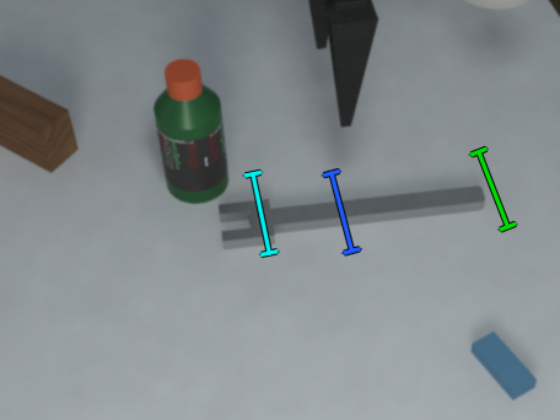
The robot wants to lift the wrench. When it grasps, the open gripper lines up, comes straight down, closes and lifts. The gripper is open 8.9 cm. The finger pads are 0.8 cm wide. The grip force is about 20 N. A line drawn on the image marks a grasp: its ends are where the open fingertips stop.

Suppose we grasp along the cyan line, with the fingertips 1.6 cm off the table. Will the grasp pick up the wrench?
No
